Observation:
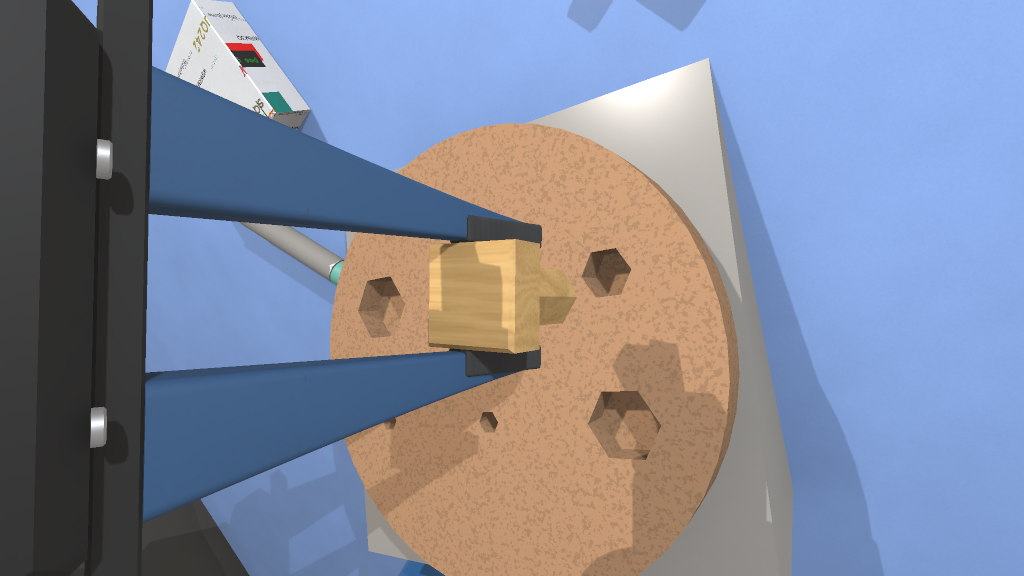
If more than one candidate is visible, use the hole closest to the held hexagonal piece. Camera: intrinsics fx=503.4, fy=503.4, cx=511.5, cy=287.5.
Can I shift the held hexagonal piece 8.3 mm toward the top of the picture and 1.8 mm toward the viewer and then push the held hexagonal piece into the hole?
Not yet. Turn the held hexagonal piece 7° anticlockwise, as seen from its back end. Then make that move, and slide it straight in.
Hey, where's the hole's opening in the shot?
(605, 273)
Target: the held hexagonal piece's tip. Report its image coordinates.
(551, 296)
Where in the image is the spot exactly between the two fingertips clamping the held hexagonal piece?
(531, 296)
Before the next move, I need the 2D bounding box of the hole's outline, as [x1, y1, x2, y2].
[582, 248, 630, 297]
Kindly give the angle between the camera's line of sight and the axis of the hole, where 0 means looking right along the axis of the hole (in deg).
22
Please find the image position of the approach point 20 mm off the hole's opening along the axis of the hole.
(580, 270)
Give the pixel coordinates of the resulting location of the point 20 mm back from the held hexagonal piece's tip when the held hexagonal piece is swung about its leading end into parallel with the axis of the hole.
(513, 296)
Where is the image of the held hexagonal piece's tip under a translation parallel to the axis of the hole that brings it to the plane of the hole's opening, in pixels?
(599, 297)
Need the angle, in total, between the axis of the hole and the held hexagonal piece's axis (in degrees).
0
